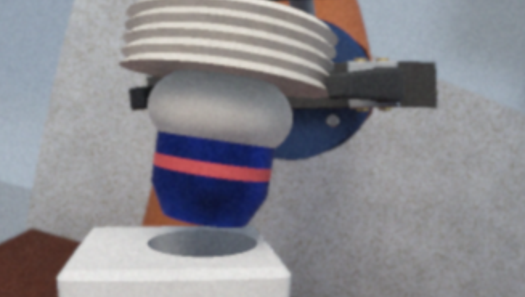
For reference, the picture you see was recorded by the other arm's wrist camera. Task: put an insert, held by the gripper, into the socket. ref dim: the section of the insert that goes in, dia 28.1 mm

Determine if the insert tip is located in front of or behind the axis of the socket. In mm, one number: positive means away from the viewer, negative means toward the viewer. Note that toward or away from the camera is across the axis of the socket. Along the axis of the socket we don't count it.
-6.0

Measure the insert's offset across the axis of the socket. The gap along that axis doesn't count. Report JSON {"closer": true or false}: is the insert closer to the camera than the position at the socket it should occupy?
{"closer": true}

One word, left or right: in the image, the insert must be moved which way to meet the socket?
left

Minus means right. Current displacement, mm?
-0.7 mm

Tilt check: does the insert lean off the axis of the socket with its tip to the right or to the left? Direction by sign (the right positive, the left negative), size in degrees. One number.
-8

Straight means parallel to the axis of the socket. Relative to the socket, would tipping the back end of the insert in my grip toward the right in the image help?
No

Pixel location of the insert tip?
[204, 217]

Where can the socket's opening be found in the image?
[202, 242]

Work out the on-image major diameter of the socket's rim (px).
110 px

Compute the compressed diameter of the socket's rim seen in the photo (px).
28 px

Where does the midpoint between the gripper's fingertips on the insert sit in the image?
[230, 90]

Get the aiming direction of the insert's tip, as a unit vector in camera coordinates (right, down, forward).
[-0.14, 0.97, 0.21]

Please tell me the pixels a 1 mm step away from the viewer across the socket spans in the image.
1.0

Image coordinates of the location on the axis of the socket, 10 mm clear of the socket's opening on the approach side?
[202, 203]

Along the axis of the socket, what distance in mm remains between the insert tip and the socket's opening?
7.7 mm

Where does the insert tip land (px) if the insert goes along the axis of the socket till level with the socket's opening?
[204, 248]

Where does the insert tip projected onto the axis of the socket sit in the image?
[202, 212]
